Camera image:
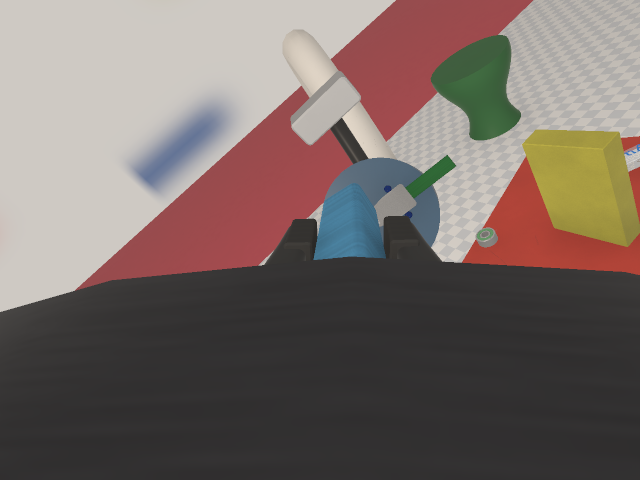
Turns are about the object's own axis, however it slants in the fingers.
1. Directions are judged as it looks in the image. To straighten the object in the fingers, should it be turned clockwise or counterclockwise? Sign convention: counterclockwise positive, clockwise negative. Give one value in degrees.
-31
